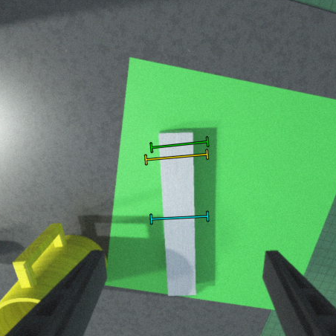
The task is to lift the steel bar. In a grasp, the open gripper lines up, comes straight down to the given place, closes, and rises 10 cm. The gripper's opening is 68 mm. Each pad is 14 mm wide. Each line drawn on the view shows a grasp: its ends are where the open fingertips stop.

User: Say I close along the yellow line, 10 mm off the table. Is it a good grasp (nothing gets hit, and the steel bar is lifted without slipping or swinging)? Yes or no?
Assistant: No
